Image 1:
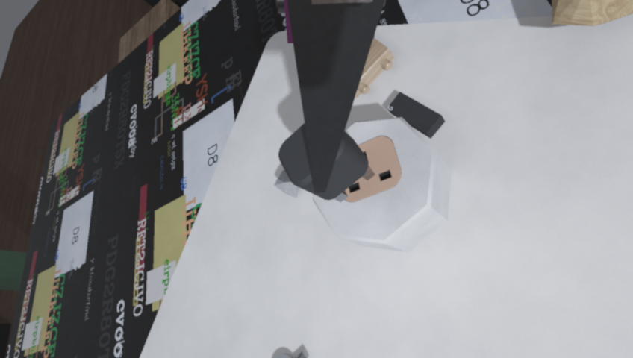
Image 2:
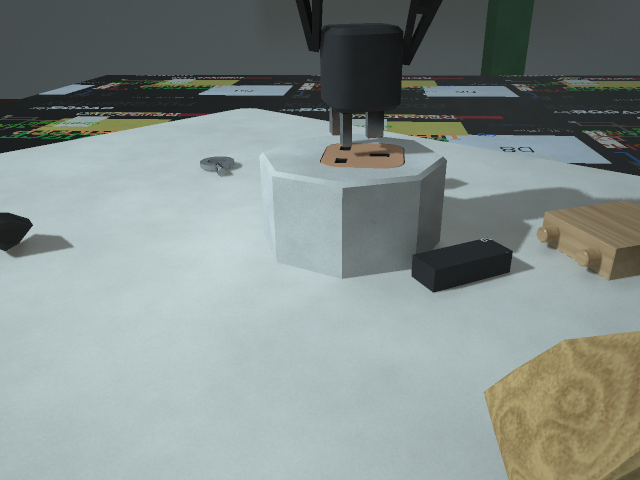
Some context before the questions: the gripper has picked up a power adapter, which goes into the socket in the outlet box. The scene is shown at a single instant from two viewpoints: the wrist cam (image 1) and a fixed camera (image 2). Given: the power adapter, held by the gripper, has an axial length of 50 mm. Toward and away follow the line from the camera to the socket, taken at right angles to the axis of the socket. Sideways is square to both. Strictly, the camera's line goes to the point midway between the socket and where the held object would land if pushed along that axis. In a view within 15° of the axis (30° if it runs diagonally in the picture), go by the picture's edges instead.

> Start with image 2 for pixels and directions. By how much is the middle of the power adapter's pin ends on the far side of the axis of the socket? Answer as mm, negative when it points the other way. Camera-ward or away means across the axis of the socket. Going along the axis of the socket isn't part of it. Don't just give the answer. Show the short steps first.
Image 2: tip at (359,138), socket at (363,154)
Image 1: tip at (349,175), socket at (366,168)
Let g be the gap along the axis, d the offset away from image 2's camera, and s the offset to the right in image 2
s ≈ -2.1 mm
In image 2 it looks 7.8 mm out along the axis: 0.97 g + 0.26 d = 7.8
In image 1 it looks 10.0 mm across the axis (down is positive): 0.85 d - 0.52 s = 10.0
Solving: g = 5.2 mm, d = 10.5 mm
=> +10.5
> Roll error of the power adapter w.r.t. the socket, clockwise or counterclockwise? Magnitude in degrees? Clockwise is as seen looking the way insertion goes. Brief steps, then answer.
Across its tip, its midline runs from (336,140) to (382,136)
Matched to the socket, that would run from (335,138) to (383,138)
So it's rolled about 19° counterclockwise
=> 19° counterclockwise
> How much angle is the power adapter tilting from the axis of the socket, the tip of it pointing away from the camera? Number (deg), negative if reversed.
+1
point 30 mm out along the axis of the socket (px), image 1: (344,152)
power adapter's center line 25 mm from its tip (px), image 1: (330,163)
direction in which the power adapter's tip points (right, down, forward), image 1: [0.52, 0.29, 0.81]
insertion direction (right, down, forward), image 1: [0.54, 0.29, 0.79]
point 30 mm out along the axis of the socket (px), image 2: (365,88)
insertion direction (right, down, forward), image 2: [0.01, 0.91, 0.42]
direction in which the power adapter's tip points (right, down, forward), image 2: [0.02, 0.90, 0.43]
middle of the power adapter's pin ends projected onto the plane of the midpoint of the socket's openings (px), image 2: (359,148)
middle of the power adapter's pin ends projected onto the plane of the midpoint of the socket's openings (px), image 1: (353,178)
